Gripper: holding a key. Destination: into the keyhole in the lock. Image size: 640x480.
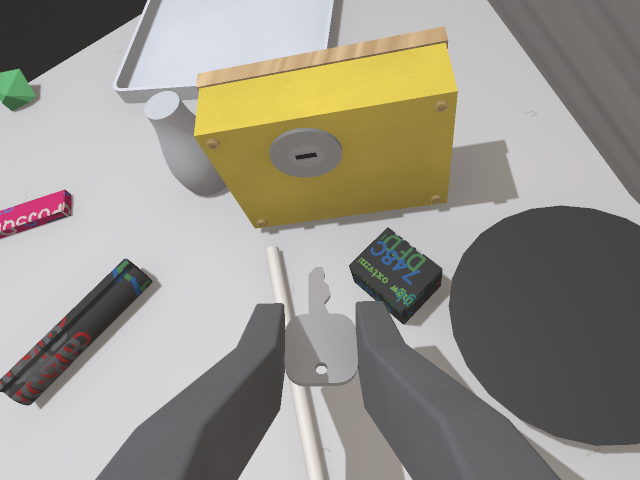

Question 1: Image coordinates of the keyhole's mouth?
(306,156)
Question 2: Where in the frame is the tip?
(319,268)
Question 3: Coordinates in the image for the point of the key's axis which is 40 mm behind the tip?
(321,372)
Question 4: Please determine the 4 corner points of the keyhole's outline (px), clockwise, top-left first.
(294,155), (315,152), (317,156), (296,159)
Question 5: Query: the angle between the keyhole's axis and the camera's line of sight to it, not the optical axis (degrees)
52°
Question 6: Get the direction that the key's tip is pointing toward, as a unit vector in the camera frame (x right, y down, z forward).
[-0.02, -0.83, 0.55]
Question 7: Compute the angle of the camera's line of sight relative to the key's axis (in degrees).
60°
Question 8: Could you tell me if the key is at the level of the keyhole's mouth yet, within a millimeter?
No
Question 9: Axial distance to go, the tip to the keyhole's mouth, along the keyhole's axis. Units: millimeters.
42.9 mm
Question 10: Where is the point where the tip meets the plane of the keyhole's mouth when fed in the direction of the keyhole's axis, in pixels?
(315,176)
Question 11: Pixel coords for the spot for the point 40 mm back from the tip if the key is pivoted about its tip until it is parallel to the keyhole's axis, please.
(324,375)
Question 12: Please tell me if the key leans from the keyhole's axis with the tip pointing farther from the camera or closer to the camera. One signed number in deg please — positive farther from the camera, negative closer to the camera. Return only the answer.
6
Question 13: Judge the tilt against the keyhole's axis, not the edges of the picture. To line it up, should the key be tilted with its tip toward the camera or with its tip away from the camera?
Tilt it 6° with its tip toward the camera.
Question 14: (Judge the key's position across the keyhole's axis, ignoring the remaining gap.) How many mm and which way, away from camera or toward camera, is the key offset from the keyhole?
14.2 mm away from the camera.
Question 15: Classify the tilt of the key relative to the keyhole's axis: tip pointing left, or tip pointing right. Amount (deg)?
Right, 1°
